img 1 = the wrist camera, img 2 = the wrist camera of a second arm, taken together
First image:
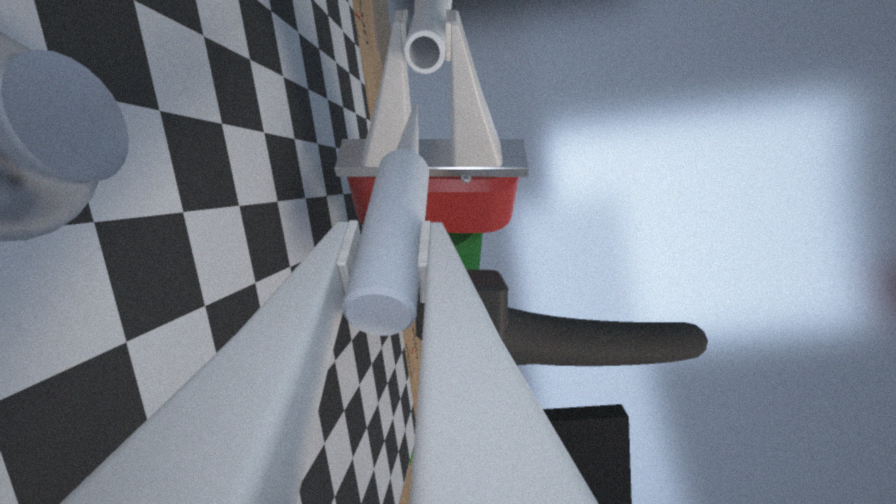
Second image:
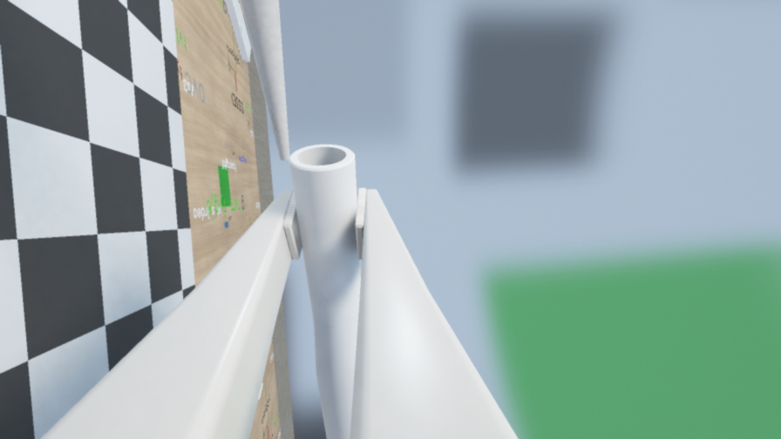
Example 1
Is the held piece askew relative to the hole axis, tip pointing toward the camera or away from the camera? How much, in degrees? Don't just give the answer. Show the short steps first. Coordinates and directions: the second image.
Tip at [284, 158]
20 mm back along its center line: [265, 34]
If it were straight, that would be at [265, 34]
The difference has a component of 0.0 px away from the camera
At about 0.75 px/mm, that's 0.0 / 0.75 = 0.0 mm
Its tail end leans asin(0.0 / 20) = 0° that way
Final answer: 0 deg
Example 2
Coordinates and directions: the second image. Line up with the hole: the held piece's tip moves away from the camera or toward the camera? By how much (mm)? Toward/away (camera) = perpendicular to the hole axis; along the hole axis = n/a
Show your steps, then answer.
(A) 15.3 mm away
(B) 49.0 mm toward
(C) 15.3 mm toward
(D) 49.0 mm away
The second image: tip at [284, 158], hole at [321, 155]
The first image: tip at [415, 105], hole at [424, 52]
Let g be the gap along the axis, d the offset away from the second image's camera, and s the offset to the right in the second image
s ≈ -7.3 mm
In the second image it looks -0.1 mm out along the axis: 0.93 g + 0.38 d + 0.02 s = -0.1
In the first image it looks 18.1 mm out along the axis: 0.29 g - 0.86 d - 0.42 s = 18.1
Solving: g = 6.3 mm, d = -15.3 mm
Final answer: A
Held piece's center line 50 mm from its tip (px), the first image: [403, 175]
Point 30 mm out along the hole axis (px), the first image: [419, 83]
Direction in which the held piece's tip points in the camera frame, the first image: [0.02, -0.67, 0.74]
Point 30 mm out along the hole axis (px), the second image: [306, 2]
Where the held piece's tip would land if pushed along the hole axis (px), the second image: [289, 189]
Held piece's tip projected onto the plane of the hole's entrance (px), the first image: [416, 98]
